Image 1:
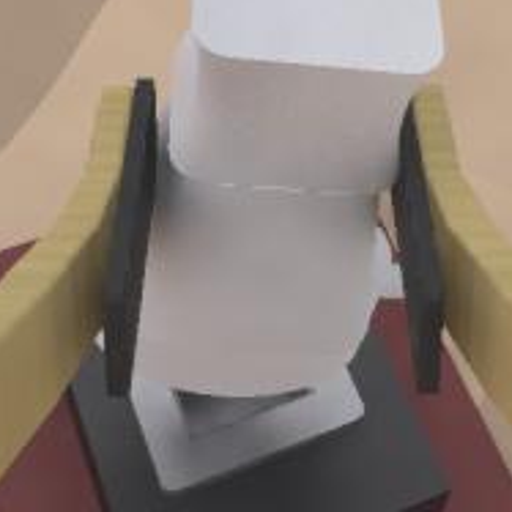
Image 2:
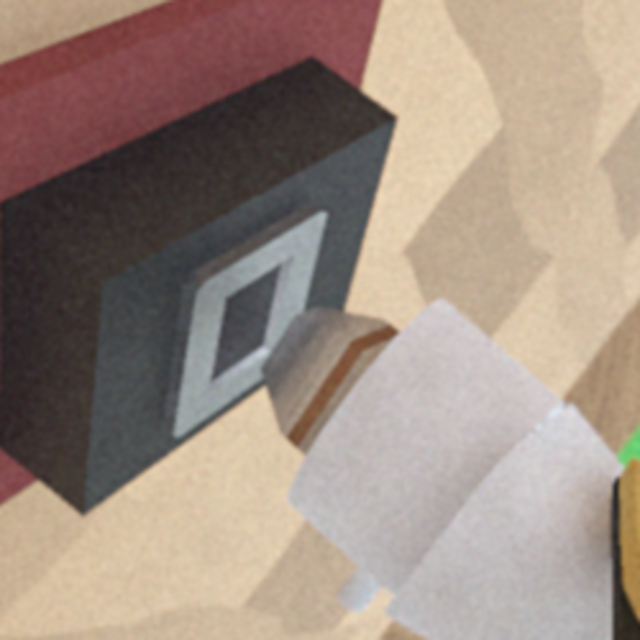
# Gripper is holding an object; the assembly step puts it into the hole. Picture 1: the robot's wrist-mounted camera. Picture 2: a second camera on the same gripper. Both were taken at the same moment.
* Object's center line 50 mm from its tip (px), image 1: (268, 169)
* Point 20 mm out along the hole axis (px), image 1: (244, 312)
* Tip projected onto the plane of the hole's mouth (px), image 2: (249, 306)

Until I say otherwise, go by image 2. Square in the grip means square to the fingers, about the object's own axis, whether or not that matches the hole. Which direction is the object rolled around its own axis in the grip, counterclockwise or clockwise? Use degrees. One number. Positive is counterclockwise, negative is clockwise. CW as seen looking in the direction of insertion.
0

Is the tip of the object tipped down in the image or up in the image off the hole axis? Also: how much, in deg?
Up, 4°

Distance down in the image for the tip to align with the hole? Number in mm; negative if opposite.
+1.9
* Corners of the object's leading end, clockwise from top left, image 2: (294, 315), (318, 306), (284, 359), (260, 368)
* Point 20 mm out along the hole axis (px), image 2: (362, 412)
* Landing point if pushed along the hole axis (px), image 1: (211, 394)
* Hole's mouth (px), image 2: (249, 325)

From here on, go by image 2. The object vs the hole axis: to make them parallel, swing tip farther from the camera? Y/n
Yes

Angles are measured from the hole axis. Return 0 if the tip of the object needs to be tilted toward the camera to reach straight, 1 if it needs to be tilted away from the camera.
1
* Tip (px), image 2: (289, 337)
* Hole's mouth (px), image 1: (237, 377)
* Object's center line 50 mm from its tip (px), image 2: (576, 588)

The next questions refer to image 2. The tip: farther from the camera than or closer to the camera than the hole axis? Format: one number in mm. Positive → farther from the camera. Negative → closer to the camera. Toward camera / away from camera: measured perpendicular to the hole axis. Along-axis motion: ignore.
-4.1

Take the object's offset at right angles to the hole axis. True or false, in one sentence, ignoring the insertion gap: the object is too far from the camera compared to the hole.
False, it is not too far from the camera.

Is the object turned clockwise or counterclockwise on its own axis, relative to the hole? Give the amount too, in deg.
Clockwise, 22°

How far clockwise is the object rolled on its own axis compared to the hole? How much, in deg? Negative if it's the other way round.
+22
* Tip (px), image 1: (213, 372)

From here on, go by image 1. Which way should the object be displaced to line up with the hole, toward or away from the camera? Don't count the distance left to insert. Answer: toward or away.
away

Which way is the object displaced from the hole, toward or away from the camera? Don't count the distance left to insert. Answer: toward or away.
toward
